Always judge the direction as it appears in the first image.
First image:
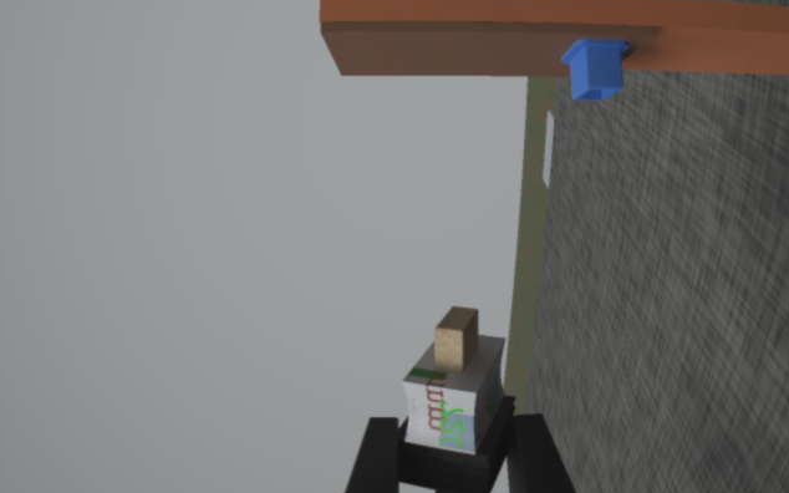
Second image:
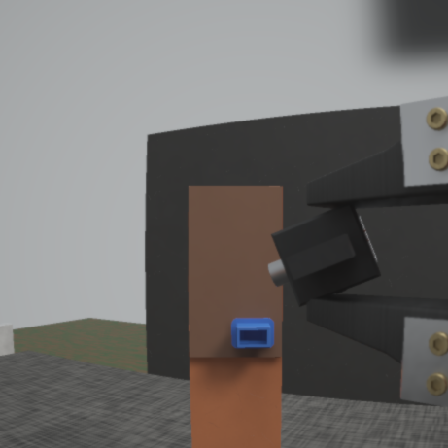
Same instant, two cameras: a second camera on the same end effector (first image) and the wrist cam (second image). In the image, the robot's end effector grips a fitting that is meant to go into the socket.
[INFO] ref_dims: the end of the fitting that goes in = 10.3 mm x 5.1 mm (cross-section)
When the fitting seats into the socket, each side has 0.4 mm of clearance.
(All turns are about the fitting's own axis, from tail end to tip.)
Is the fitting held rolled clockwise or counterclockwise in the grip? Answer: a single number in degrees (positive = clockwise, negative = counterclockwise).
+21
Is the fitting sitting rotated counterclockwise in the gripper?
No
